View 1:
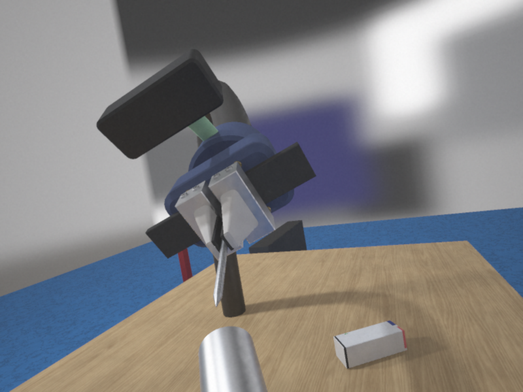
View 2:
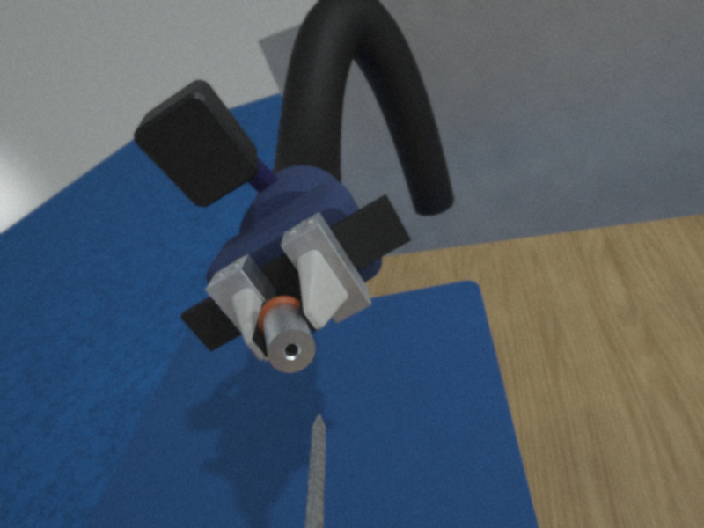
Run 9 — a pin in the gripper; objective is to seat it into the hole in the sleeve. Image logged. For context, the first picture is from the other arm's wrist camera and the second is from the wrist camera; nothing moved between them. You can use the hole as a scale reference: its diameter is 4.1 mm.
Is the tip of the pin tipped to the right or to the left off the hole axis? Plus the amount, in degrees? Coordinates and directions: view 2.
13° right
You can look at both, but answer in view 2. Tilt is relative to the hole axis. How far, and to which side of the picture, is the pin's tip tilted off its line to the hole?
13° to the right
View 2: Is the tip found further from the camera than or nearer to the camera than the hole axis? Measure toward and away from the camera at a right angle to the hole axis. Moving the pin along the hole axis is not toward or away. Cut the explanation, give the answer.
further
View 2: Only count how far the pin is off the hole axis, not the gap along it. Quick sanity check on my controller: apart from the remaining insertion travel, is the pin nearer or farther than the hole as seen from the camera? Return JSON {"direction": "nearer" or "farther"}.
{"direction": "farther"}
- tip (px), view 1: (216, 306)
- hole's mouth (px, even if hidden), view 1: (226, 349)
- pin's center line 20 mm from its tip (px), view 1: (221, 270)
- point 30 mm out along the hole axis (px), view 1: (215, 285)
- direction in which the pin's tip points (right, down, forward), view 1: [0.04, 0.39, -0.92]
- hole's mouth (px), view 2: (291, 351)
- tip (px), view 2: (319, 414)
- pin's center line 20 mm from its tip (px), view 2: (316, 479)
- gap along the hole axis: 25.6 mm
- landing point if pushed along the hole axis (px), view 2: (303, 363)
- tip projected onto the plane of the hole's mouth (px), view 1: (225, 366)
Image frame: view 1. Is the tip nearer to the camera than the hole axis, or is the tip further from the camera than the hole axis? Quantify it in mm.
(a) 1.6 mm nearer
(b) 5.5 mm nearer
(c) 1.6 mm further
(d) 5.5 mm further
d
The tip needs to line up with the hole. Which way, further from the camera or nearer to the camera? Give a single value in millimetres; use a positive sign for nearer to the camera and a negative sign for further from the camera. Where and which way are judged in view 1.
5.5
